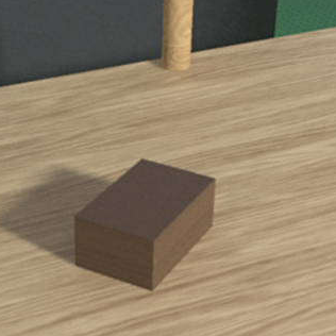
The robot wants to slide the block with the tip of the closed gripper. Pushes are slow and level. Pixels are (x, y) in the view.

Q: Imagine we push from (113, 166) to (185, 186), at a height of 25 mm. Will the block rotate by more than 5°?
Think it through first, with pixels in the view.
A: In the view, it goes mostly right.
The center of mass is at (146, 221). Projected to the push's height, it's at (147, 210).
The push's line passes above the center of mass.
Pushing right, above the center of mass, turns it clockwise.
Answer: Yes
